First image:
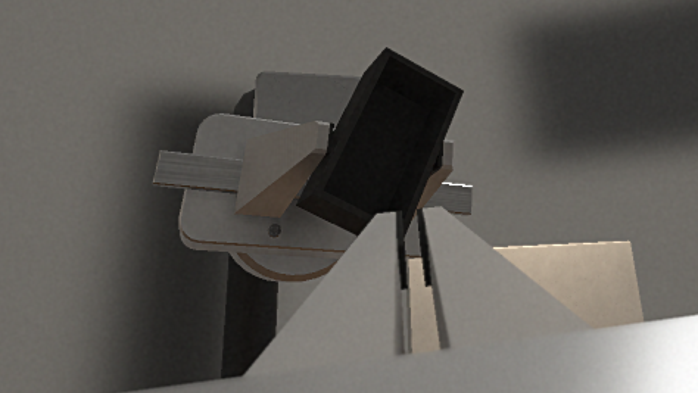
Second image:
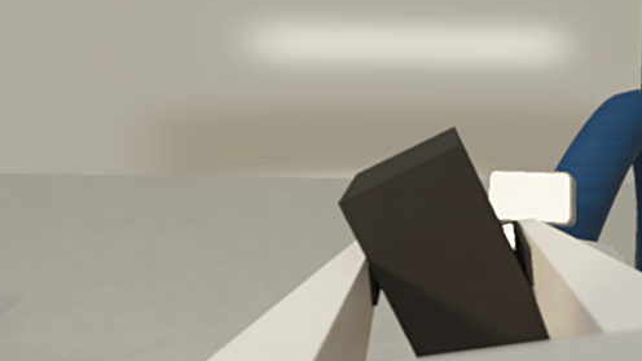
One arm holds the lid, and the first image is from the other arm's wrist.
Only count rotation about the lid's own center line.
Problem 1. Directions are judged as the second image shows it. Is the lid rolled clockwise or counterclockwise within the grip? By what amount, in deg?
Counterclockwise, 20°
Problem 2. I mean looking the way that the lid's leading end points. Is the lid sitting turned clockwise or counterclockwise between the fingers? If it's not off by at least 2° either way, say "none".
Counterclockwise
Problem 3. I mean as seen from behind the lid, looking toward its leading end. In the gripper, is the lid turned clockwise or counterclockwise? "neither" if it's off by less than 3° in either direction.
Counterclockwise
